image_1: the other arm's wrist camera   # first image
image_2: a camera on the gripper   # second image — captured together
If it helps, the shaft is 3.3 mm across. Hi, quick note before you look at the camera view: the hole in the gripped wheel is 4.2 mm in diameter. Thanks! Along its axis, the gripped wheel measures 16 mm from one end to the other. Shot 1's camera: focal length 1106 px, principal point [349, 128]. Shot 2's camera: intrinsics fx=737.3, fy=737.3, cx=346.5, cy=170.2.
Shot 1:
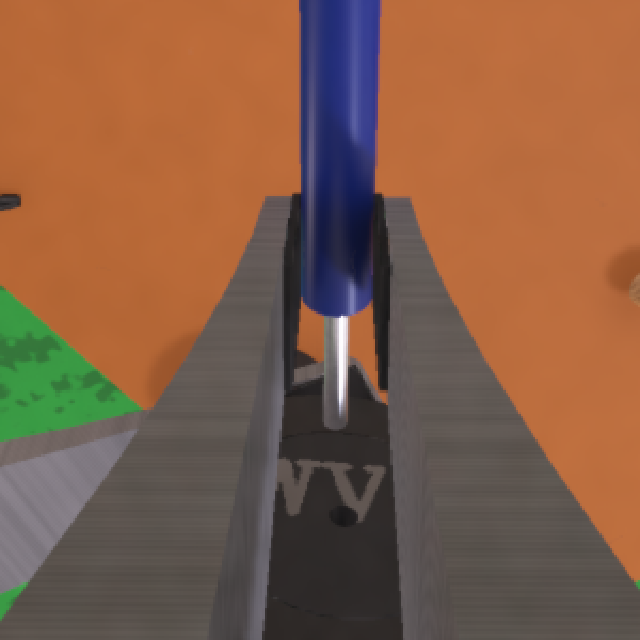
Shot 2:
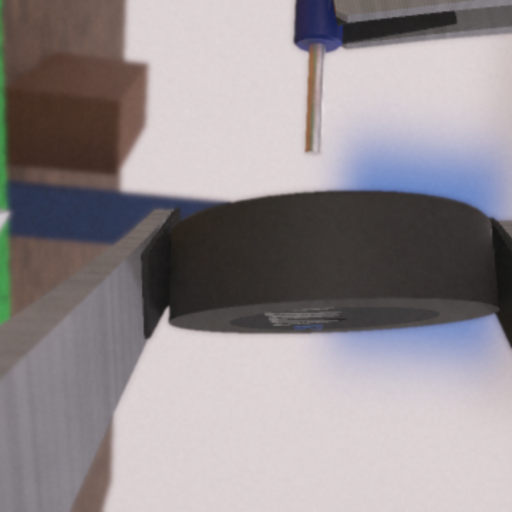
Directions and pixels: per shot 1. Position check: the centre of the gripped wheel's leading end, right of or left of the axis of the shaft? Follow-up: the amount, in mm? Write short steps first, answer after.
Leading end at [343, 515], shaft at [335, 421]
Gap along the axis ≈ 13.9 mm
Pushed straight on, it lands at [345, 440]
Its miss has a component of 9.9 px right
Scale that way ≈ 7.3 px/mm
Offset = 9.9 / 7.3 = 1.4 mm
Answer: 1.4 mm right
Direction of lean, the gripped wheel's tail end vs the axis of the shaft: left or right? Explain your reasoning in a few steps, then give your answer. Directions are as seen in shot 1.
Leading end at [343, 515]
10 mm back along its center line: [335, 569]
If it were straight, that would be at [343, 566]
The difference has a component of 7.2 px left
At about 6.9 px/mm, that's 7.2 / 6.9 = 1.0 mm
Its tail end leans asin(1.0 / 10) = 6° that way, so its leading end points right
Answer: Left
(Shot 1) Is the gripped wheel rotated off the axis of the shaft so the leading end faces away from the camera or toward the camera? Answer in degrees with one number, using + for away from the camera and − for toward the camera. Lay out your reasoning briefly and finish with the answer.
Leading end at [343, 515]
10 mm back along its center line: [335, 569]
If it were straight, that would be at [343, 566]
The difference has a component of 3.8 px toward the camera
At about 5.57 px/mm, that's 3.8 / 5.57 = 0.7 mm
Its tail end leans asin(0.7 / 10) = 4° that way, so its leading end points away from the camera
Answer: 4
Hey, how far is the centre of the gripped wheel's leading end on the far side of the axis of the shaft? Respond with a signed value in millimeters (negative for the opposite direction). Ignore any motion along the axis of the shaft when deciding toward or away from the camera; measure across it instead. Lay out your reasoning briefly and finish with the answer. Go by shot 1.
Shot 1: leading end at [343, 515], shaft at [335, 421]
Shot 2: leading end at [331, 230], shaft at [313, 153]
Let g be the gap along the axis, d the offset away from shot 1's camera, and s the offset to the right in shot 1
s ≈ 1.4 mm
In shot 1 it looks 12.9 mm out along the axis: 0.75 g - 0.67 d = 12.9
In shot 2 it looks 3.8 mm across the axis (right is positive): -1.0 d + 0.04 s = 3.8
Solving: g = 13.9 mm, d = -3.7 mm
Answer: -3.7
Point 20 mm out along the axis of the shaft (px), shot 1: [334, 526]
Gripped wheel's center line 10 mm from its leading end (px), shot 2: [333, 286]
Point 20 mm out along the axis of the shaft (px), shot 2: [309, 263]
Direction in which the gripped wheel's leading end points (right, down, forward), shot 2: [-0.04, -0.96, 0.29]
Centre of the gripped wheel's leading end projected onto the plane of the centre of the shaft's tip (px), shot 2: [334, 155]
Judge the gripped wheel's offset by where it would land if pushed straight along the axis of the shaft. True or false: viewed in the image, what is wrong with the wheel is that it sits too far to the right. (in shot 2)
True
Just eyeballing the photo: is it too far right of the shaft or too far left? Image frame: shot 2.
It's too far right.
